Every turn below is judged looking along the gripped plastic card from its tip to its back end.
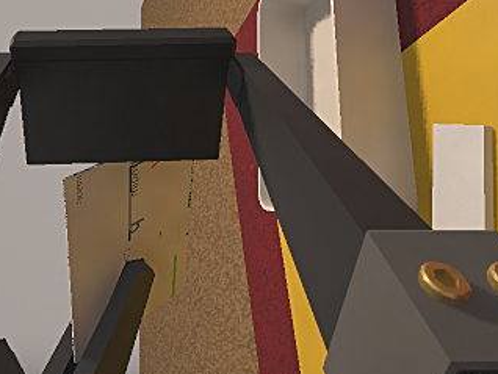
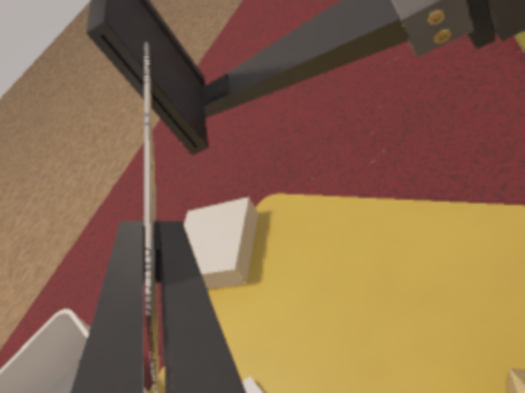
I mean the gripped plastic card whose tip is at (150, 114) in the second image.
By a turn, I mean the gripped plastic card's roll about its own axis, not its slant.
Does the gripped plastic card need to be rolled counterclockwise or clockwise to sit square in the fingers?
counterclockwise
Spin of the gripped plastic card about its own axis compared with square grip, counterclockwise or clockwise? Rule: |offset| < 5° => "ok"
ok
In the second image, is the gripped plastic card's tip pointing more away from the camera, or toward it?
away
